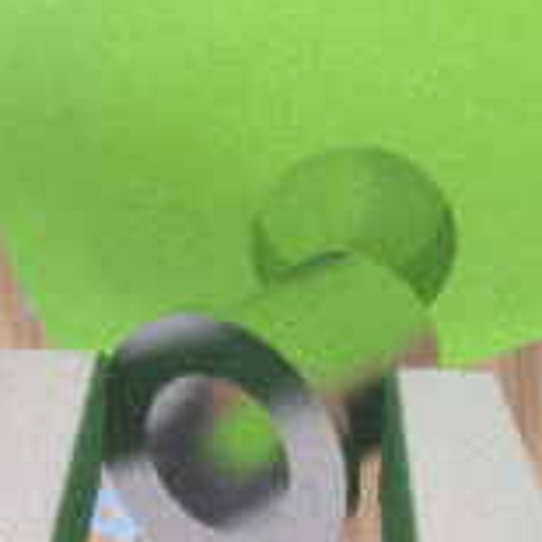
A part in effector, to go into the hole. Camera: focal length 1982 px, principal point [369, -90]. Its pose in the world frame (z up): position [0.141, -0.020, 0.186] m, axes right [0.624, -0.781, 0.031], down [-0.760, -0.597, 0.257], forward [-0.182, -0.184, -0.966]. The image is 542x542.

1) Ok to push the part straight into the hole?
Not yet. Swing the part's tail end 30° right and 3° away from the camera, pivoting on its leading end. Shift the part 3.8 mm towards the camera. Then slide it straight in.

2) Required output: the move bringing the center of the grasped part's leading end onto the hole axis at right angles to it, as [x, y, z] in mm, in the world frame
[3.1, 2.2, 0.0]

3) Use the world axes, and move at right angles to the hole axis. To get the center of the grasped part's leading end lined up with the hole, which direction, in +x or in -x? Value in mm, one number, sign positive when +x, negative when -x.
3.1

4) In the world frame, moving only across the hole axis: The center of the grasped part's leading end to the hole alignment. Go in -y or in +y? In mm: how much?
+y, 2.2 mm

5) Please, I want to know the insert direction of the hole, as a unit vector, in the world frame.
[0.00, 0.00, -1.00]
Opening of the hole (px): [353, 242]
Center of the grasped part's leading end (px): [353, 345]
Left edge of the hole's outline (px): [249, 248]
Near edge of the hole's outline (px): [348, 146]
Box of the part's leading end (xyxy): [270, 251, 441, 437]
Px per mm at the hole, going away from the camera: 11.0
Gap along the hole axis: 10.9 mm
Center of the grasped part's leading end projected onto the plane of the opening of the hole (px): [350, 284]
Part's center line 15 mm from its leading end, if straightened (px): [358, 443]
